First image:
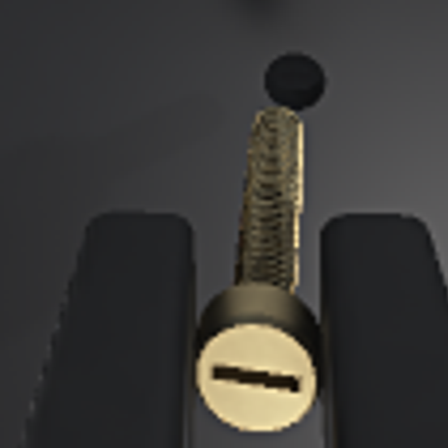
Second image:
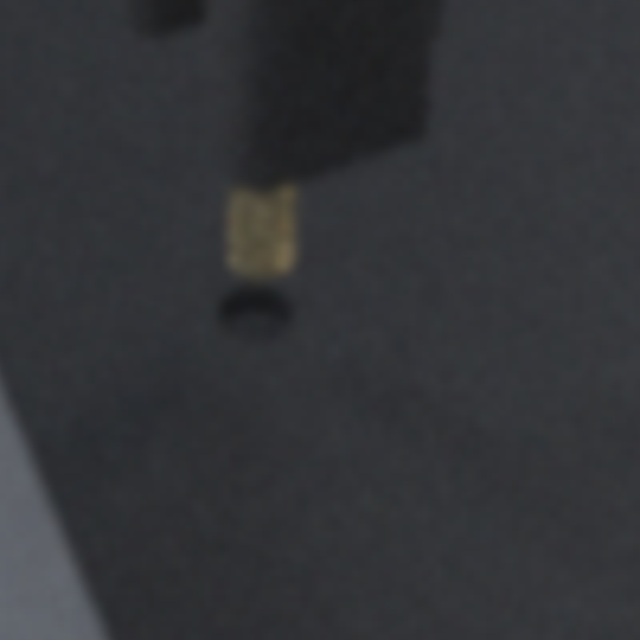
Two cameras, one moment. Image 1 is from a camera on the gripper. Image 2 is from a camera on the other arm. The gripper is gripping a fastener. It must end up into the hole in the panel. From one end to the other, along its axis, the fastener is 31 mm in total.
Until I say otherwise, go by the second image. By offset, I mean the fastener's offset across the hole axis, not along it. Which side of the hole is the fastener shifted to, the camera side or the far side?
The camera side, 1.7 mm.
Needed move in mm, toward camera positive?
-1.7 mm
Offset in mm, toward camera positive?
1.7 mm
